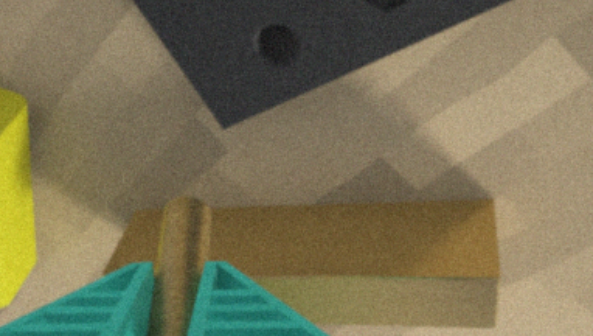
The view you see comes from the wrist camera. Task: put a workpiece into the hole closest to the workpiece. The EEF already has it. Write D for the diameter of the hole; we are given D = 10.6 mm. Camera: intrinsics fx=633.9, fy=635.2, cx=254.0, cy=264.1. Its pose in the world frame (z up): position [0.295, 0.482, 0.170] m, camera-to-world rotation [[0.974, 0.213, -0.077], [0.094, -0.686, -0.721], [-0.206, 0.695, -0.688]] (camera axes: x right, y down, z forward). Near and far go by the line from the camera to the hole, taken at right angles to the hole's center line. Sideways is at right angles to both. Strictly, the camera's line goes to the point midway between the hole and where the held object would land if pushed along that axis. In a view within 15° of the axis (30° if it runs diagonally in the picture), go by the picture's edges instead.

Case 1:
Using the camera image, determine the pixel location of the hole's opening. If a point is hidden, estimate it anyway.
(276, 45)
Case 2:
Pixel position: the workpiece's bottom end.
(187, 214)
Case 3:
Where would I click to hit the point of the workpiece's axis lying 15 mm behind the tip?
(181, 272)
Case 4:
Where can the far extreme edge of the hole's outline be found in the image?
(269, 62)
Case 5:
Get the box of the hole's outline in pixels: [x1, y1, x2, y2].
[256, 25, 296, 64]
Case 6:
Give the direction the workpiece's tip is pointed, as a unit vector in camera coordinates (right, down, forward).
[-0.01, -0.71, 0.70]
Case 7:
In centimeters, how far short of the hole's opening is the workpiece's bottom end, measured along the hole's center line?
6.9 cm
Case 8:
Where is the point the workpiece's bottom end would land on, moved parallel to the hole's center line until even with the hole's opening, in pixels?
(261, 45)
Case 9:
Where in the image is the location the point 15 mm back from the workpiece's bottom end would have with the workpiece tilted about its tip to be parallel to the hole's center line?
(162, 271)
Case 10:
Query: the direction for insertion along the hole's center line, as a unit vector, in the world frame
[0.00, 0.00, -1.00]
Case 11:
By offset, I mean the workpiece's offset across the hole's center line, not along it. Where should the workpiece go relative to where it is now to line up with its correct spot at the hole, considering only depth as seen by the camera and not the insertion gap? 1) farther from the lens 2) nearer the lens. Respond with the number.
2
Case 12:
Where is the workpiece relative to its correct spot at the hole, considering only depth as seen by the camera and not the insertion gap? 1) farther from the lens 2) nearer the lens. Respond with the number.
1
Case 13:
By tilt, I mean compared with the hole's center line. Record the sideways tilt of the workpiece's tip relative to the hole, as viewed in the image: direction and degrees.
Left, 12°
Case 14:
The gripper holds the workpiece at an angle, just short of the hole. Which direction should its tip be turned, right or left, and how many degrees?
Right, 12 degrees
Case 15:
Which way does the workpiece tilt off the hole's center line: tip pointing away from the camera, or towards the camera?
away
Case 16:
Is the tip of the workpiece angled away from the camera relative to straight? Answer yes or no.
yes
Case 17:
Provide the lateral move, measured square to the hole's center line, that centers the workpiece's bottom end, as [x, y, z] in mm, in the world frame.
[4.0, 0.6, 0.0]
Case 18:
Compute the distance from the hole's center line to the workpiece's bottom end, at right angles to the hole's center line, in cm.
0.4
